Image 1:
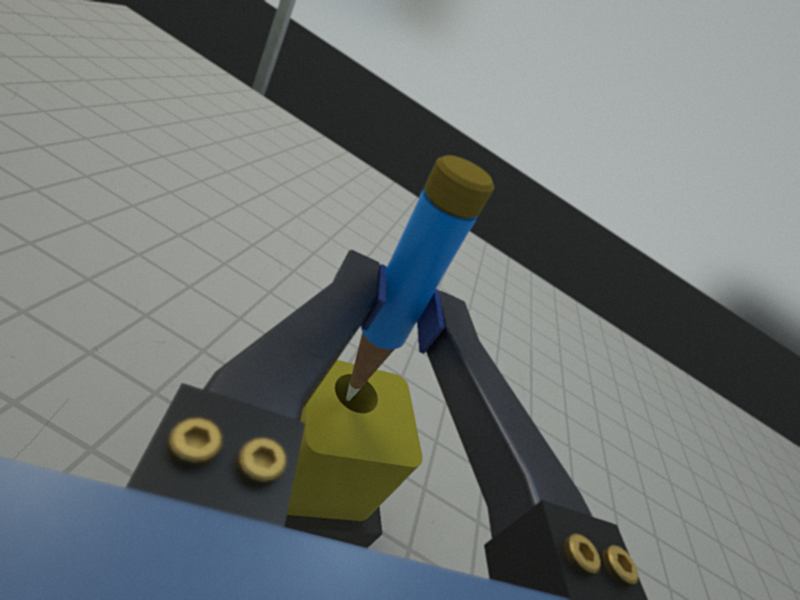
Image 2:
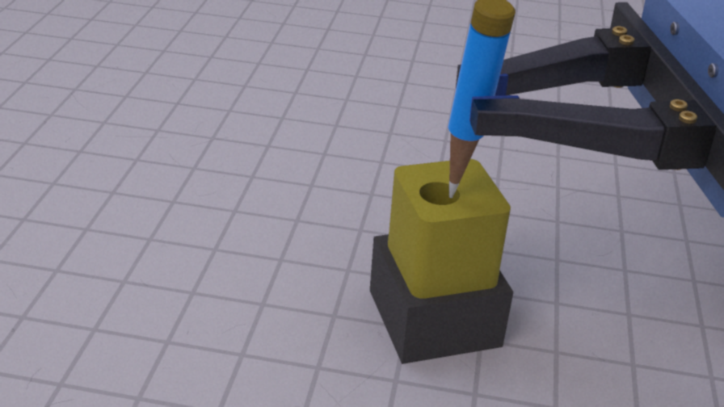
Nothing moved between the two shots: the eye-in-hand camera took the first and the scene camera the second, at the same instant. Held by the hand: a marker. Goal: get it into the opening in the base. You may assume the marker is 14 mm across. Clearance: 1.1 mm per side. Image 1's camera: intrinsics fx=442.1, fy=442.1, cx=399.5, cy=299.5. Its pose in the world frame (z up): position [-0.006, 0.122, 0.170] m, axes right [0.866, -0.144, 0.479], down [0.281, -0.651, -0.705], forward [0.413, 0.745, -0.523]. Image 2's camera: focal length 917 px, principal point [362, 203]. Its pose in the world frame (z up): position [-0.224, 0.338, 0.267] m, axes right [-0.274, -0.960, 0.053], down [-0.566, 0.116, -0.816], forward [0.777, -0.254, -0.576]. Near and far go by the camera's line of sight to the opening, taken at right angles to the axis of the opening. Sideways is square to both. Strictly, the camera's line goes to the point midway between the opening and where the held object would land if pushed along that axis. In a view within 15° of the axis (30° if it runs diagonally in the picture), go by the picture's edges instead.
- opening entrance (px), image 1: [356, 393]
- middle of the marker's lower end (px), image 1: [348, 399]
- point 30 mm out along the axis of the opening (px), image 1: [398, 334]
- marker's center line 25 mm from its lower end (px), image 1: [373, 349]
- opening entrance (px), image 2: [439, 193]
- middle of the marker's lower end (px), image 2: [450, 196]
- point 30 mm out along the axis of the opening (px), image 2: [447, 127]
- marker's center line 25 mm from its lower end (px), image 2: [462, 147]
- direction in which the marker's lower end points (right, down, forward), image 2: [-0.11, 0.74, 0.66]
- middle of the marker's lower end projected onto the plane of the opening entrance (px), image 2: [450, 197]
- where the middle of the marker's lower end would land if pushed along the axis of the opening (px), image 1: [347, 399]

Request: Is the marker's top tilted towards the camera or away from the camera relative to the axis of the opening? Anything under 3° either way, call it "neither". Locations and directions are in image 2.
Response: towards

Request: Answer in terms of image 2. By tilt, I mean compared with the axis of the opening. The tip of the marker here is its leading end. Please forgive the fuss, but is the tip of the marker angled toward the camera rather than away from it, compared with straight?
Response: No

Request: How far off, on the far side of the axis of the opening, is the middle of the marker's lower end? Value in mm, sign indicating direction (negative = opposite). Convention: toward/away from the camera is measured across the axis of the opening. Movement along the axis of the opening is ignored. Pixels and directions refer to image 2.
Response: -1.8

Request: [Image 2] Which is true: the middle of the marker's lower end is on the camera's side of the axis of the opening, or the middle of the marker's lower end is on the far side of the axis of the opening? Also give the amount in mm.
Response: 1.8 mm to the camera's side

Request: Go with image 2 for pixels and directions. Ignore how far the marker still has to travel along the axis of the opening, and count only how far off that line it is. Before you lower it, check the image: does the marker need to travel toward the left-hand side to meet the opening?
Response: Yes
